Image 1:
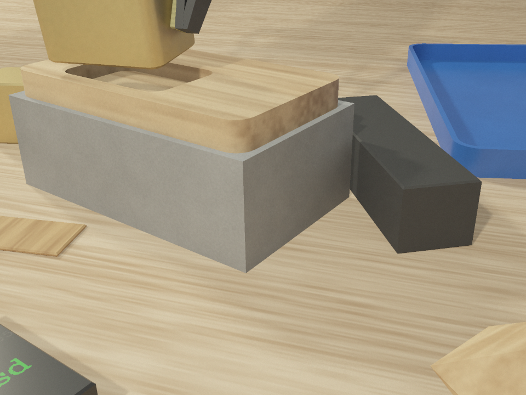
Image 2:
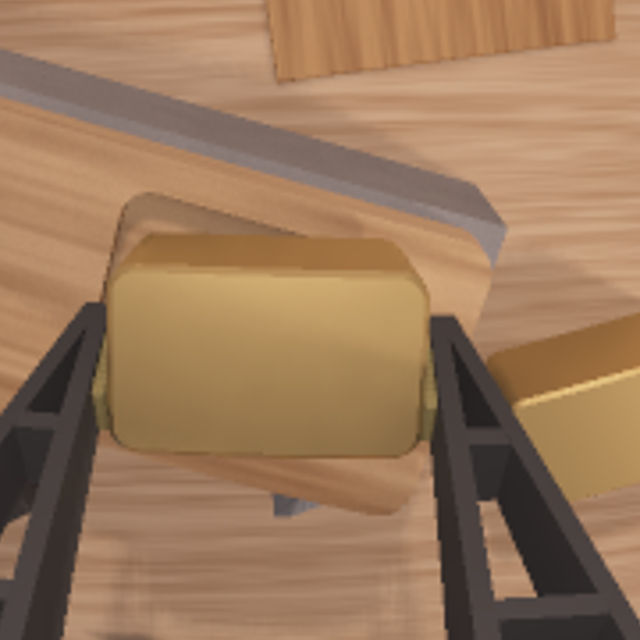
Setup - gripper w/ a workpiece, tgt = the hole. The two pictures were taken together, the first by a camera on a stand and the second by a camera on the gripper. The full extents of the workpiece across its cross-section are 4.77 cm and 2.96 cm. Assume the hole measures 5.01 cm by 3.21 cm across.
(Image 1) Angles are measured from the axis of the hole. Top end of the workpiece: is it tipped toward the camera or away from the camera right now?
toward

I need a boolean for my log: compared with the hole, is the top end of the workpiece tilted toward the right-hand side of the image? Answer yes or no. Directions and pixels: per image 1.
no

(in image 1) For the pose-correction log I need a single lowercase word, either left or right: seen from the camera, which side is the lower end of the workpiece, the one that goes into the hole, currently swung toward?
right

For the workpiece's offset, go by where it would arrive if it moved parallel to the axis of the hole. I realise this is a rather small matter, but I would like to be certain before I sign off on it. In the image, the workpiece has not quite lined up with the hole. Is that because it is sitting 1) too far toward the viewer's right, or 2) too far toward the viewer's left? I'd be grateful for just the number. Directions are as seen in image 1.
2

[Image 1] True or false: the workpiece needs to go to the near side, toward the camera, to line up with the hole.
True
